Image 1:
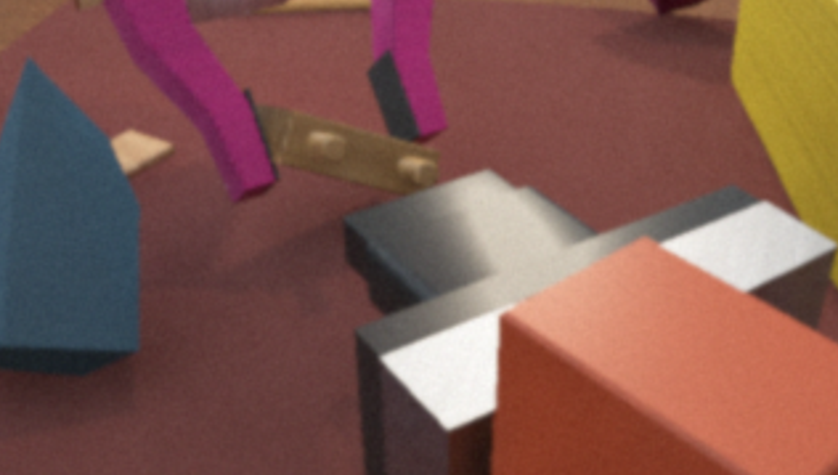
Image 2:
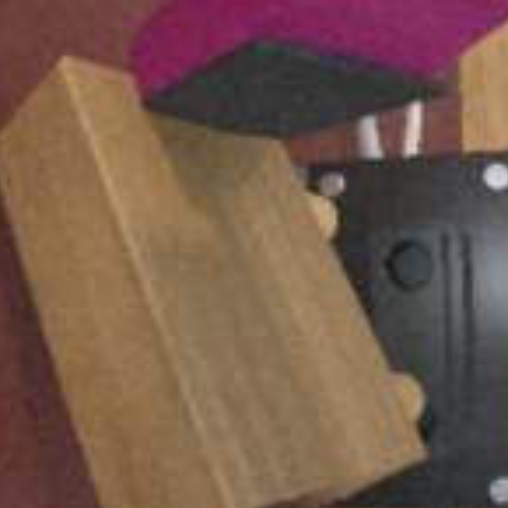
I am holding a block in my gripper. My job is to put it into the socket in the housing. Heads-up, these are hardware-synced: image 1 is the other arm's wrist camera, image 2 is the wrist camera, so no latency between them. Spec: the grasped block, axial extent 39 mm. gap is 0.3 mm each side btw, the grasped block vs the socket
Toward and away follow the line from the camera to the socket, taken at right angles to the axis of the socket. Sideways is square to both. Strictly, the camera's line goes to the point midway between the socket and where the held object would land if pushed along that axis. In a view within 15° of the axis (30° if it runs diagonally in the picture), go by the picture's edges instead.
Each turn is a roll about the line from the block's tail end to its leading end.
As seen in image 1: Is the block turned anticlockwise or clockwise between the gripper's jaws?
Clockwise
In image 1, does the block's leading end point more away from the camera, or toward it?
Toward
